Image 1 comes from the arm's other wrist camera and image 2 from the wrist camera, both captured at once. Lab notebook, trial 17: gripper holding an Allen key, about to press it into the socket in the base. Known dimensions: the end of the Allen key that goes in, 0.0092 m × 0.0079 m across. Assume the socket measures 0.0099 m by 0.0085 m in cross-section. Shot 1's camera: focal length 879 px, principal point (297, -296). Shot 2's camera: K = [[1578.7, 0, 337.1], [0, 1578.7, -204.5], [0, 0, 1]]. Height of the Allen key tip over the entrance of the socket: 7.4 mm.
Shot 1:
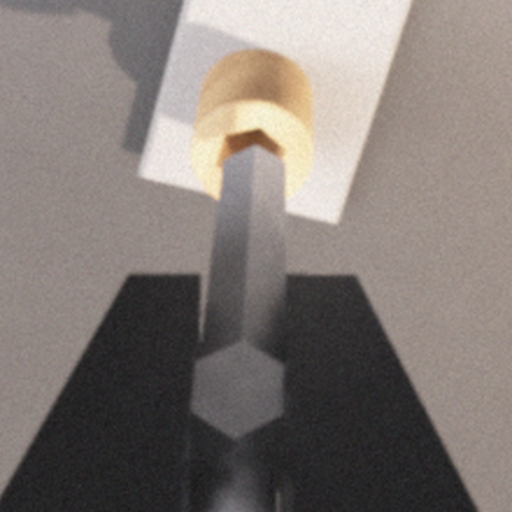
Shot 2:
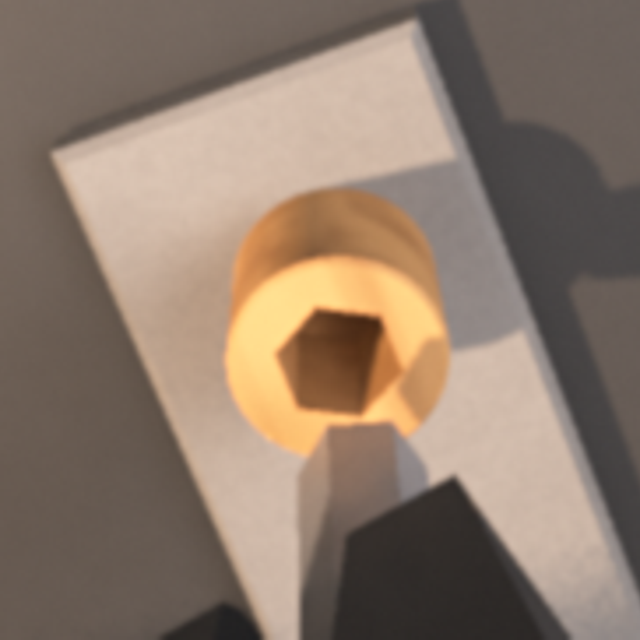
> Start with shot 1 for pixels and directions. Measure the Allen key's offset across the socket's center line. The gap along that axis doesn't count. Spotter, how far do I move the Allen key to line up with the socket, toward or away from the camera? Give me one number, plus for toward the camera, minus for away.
-3.8 mm
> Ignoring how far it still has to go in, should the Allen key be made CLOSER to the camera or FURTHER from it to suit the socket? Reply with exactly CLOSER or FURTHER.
FURTHER
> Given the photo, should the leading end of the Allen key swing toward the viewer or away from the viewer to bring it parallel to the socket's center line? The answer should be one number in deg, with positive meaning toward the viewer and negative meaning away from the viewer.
2
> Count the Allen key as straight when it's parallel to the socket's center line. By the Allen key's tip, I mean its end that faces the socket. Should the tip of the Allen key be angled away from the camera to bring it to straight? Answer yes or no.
no
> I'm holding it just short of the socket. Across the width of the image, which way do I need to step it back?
To the left.
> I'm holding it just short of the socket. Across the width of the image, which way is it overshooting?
To the right.
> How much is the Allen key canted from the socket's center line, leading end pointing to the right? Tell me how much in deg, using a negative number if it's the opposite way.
-1
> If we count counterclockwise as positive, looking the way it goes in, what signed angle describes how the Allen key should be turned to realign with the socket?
-12°
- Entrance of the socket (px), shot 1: (251, 157)
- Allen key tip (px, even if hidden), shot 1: (254, 174)
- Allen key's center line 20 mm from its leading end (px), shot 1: (244, 312)
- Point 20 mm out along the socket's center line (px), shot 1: (239, 286)
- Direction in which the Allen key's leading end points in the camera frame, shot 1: [0.00, -0.19, 0.98]
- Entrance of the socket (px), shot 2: (338, 362)
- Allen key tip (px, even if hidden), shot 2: (361, 466)
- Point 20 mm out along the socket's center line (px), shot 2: (347, 539)
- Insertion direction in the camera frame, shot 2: [-0.03, -0.20, 0.98]
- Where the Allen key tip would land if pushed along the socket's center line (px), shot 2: (357, 406)
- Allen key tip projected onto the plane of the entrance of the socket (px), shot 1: (257, 133)
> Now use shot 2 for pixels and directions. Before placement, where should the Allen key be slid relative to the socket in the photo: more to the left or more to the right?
It should be slid more to the left.
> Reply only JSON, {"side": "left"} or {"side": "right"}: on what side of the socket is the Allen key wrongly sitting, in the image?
{"side": "right"}
